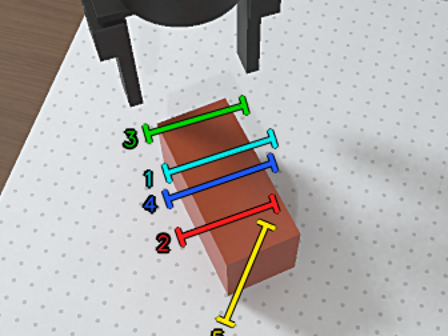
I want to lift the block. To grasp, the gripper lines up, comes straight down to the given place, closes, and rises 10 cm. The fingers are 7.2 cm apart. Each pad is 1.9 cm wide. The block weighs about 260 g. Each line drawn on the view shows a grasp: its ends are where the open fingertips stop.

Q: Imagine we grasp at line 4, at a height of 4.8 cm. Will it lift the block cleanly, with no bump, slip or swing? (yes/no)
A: yes
